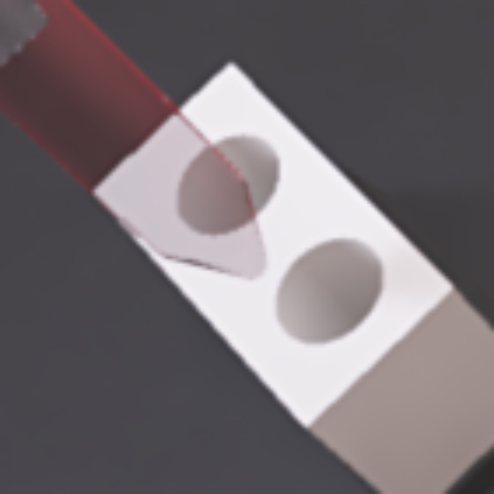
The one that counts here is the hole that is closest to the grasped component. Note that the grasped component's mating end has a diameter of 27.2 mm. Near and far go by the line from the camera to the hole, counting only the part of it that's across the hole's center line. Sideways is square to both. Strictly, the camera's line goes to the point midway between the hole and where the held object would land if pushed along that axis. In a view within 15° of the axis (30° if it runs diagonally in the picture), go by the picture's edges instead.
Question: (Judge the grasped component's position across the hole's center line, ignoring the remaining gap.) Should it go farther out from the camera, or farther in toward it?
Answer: Farther in toward the camera, 4.9 mm.
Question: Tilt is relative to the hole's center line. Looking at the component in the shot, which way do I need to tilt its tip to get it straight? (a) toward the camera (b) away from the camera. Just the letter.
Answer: b
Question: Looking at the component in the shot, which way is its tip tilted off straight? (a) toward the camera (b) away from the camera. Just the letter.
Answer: a
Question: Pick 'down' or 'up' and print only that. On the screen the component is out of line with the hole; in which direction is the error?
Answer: down
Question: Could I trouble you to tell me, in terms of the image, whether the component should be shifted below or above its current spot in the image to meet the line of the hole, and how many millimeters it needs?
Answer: Above, 8.3 mm
